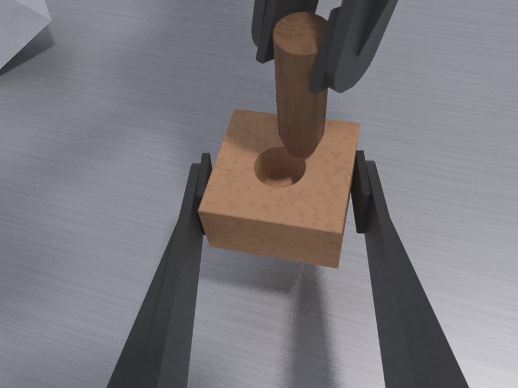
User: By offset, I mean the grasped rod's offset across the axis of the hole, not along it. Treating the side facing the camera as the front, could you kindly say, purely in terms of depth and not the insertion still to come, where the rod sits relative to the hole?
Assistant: Behind it
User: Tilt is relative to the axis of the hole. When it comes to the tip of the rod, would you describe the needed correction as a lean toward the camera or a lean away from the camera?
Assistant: Toward
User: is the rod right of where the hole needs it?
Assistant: yes
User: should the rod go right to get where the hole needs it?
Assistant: no
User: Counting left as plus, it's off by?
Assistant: -5.6 mm
